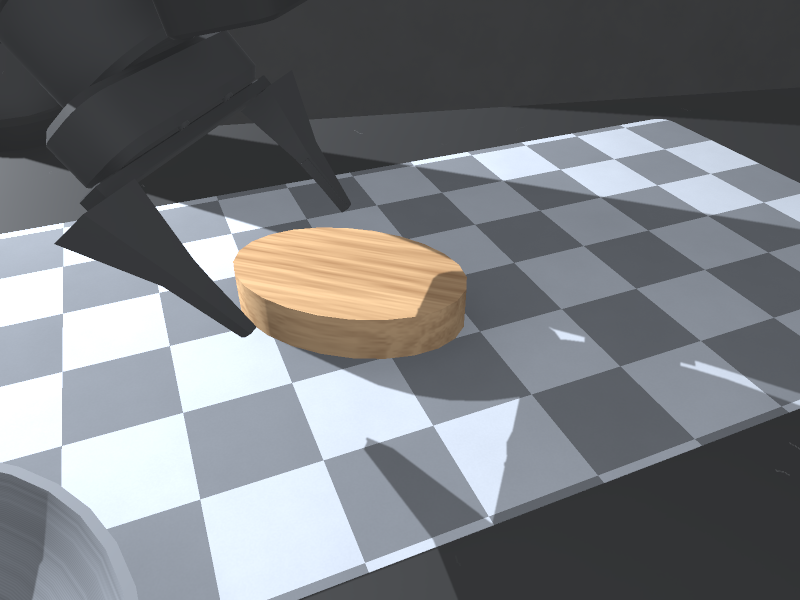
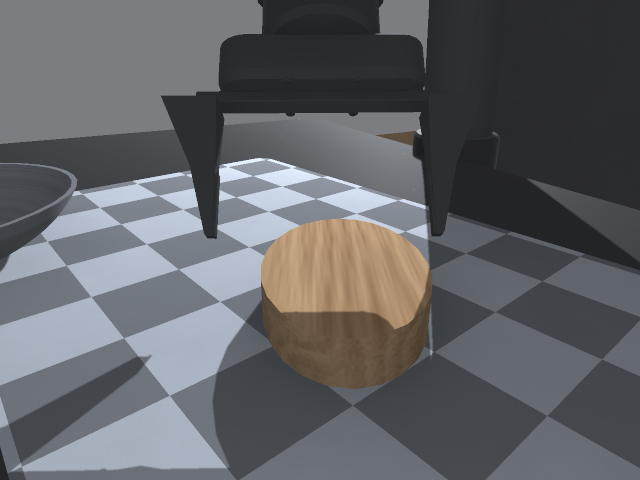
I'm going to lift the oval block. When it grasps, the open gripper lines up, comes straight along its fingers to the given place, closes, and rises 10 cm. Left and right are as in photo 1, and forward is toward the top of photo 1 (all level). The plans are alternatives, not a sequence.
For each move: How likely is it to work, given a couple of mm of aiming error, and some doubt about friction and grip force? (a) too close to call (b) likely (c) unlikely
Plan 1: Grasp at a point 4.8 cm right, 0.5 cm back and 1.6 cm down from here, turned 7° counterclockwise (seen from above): a
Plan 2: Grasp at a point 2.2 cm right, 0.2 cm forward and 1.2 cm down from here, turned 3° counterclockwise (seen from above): b
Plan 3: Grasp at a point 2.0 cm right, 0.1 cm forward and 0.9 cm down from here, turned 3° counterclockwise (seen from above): b
